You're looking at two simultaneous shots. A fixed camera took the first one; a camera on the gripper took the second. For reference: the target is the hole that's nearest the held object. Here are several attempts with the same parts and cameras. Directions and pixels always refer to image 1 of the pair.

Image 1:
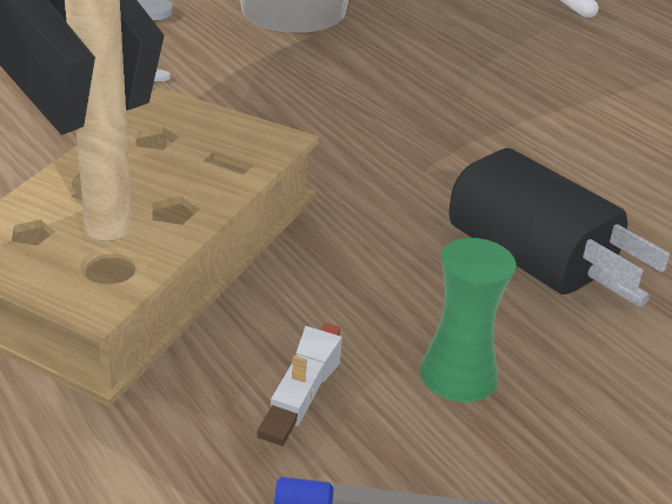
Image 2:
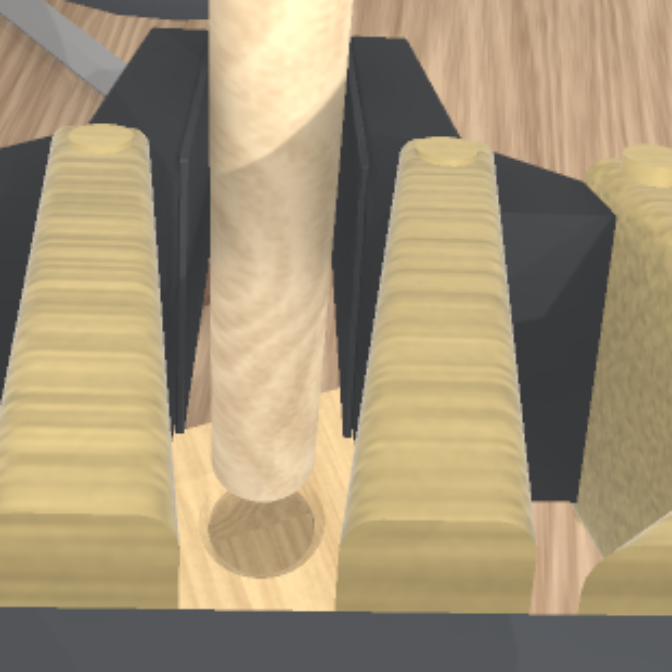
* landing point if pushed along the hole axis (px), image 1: (111, 265)
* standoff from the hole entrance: 12.5 mm

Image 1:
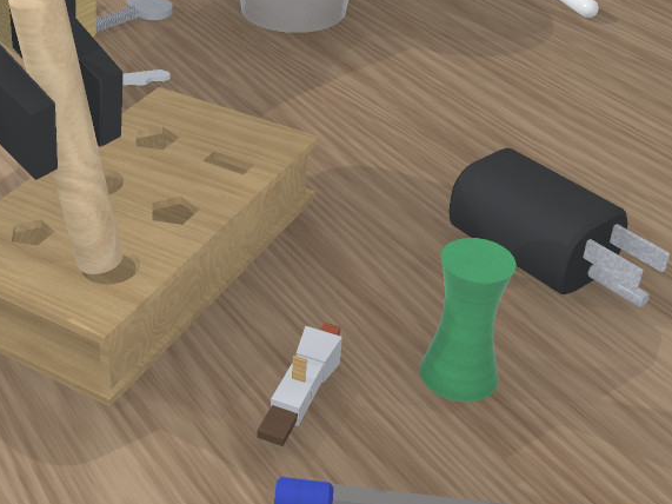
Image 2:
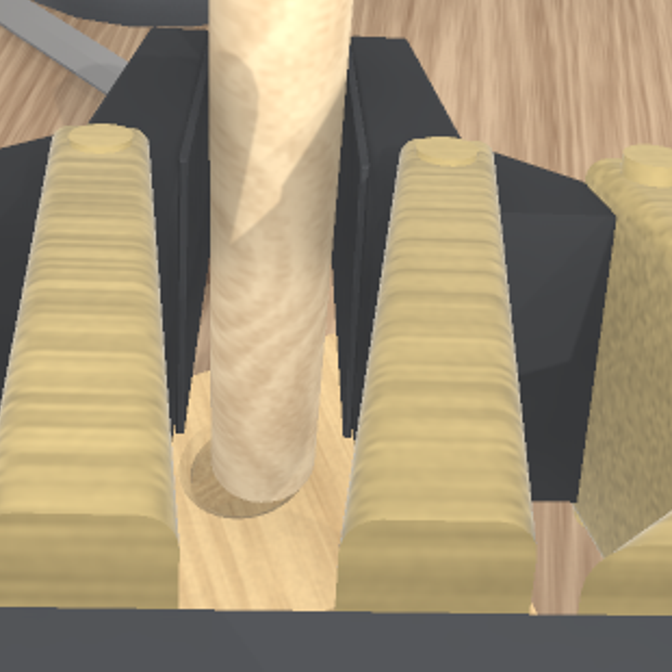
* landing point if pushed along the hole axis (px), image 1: (100, 266)
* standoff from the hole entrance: 1.6 mm

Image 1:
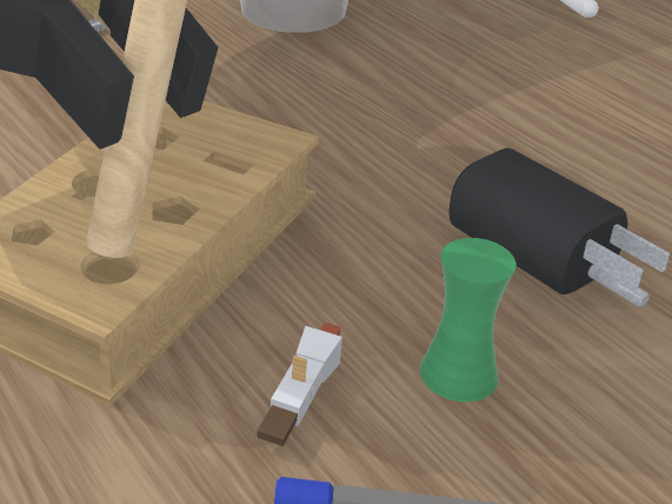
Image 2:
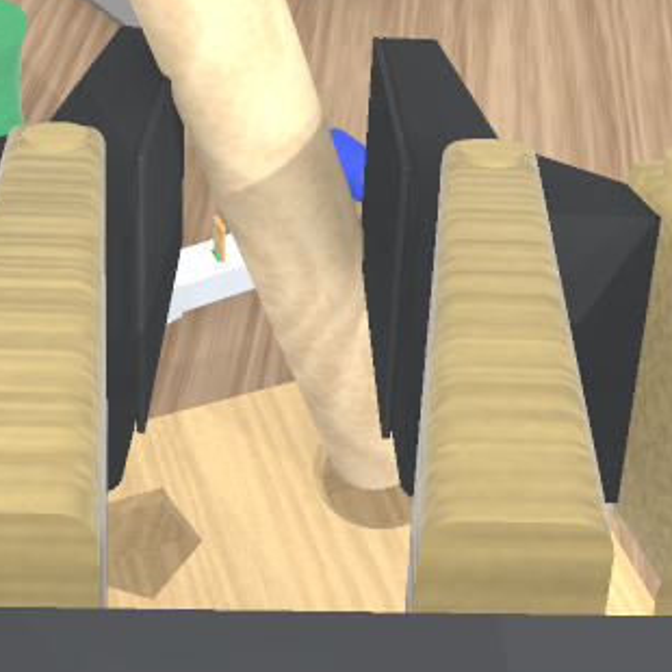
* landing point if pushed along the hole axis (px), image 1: (109, 264)
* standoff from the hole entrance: 5.3 mm

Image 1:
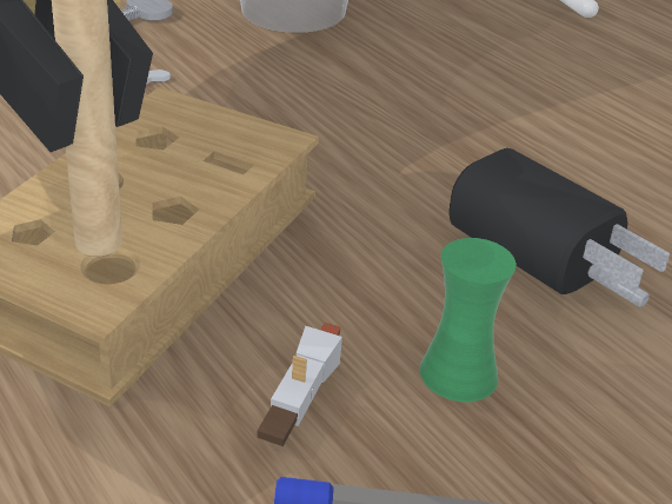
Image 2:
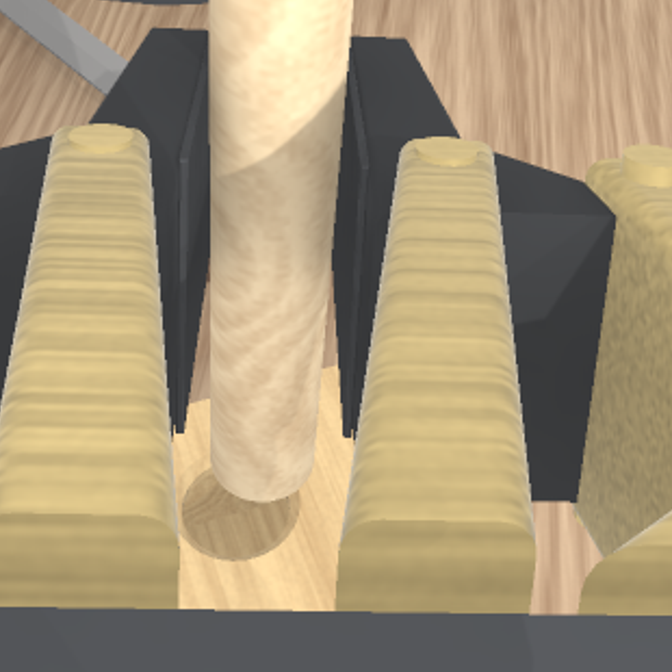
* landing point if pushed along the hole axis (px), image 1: (101, 269)
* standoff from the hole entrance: 8.8 mm

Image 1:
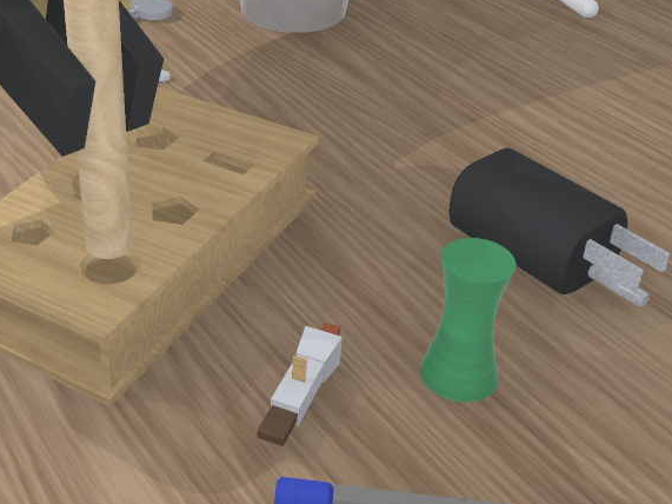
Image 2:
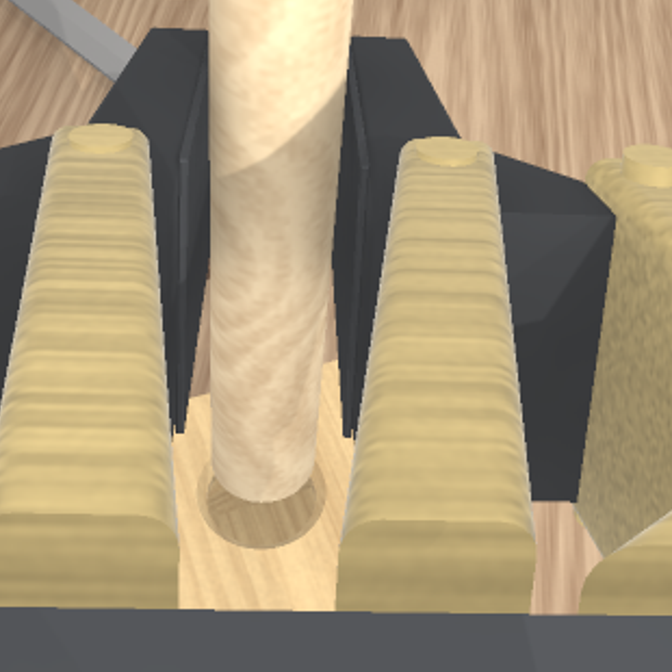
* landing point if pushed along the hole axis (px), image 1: (110, 265)
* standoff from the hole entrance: 6.2 mm

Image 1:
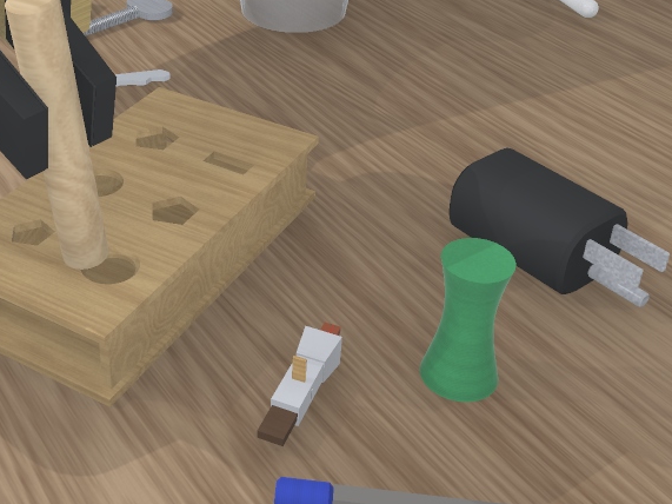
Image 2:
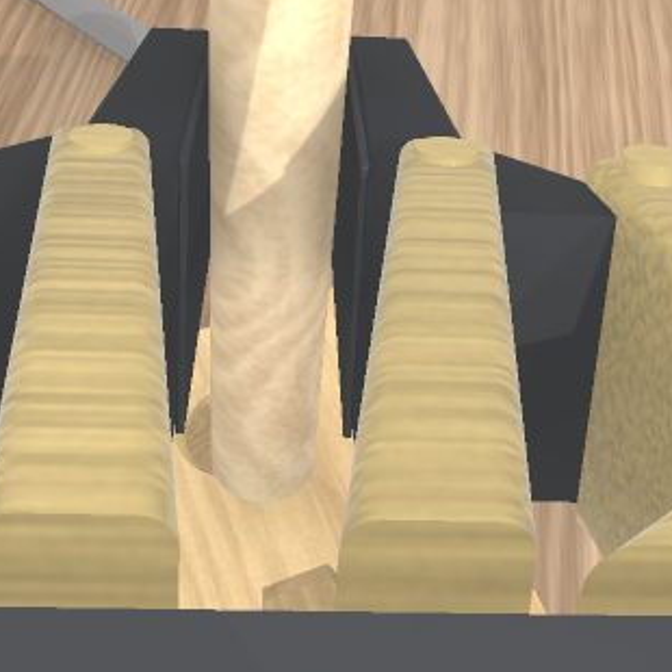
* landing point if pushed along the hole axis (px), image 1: (86, 258)
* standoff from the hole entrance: 0.7 mm
